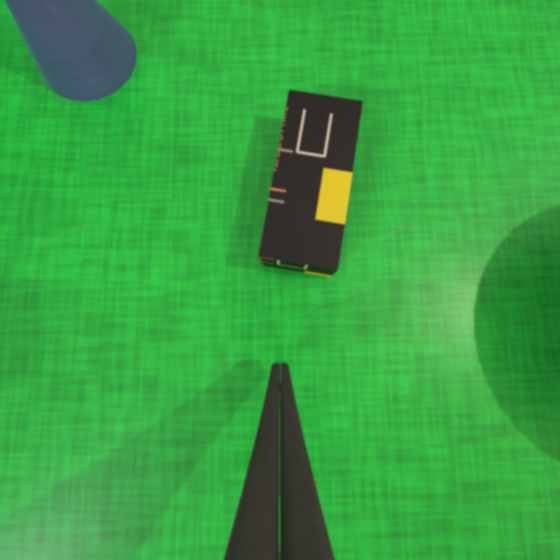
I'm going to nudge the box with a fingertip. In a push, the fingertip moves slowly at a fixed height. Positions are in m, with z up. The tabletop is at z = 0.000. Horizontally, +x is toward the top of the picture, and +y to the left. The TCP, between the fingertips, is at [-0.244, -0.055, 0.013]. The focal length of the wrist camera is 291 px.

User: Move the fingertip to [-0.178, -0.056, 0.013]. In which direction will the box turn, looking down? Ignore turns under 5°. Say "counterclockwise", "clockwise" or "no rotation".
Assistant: clockwise
